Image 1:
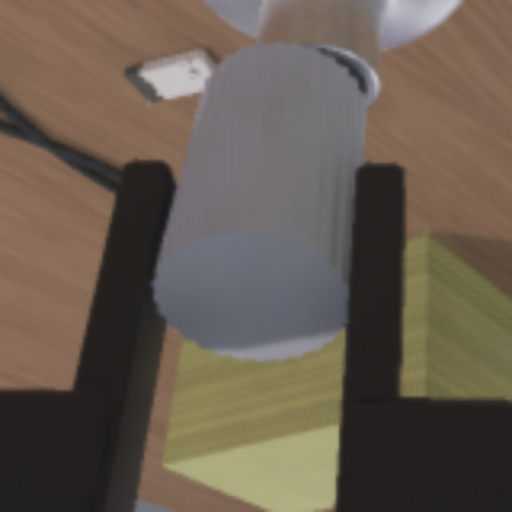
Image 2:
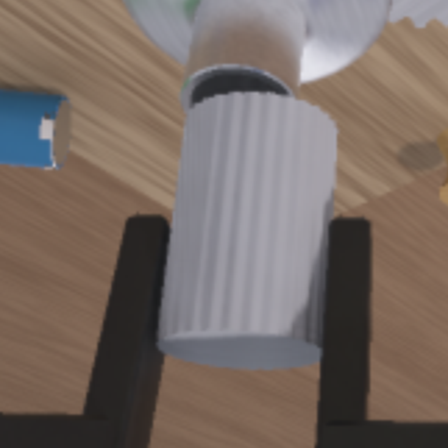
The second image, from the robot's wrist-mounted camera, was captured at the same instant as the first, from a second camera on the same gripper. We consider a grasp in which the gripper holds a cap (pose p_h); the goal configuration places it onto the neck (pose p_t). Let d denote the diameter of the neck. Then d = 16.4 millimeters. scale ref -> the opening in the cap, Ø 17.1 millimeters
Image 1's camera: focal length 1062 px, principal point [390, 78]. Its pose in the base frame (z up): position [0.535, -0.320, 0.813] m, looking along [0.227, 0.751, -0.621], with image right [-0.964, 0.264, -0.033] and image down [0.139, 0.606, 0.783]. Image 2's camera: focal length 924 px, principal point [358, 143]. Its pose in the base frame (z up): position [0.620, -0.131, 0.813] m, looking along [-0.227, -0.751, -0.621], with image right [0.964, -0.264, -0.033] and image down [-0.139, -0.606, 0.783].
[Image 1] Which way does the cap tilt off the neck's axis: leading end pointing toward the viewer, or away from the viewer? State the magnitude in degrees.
13° away
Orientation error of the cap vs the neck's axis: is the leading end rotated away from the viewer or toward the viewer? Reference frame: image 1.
Away
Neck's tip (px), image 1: [314, 86]
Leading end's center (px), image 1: [284, 107]
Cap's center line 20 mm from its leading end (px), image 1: [264, 224]
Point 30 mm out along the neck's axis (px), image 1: [294, 301]
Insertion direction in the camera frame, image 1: [0.03, -0.78, 0.62]
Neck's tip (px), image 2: [238, 106]
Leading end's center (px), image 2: [261, 128]
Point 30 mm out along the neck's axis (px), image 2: [209, 297]
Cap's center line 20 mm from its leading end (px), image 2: [249, 268]
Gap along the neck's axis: 3.6 mm
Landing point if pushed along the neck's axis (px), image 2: [264, 108]
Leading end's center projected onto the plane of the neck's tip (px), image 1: [286, 85]
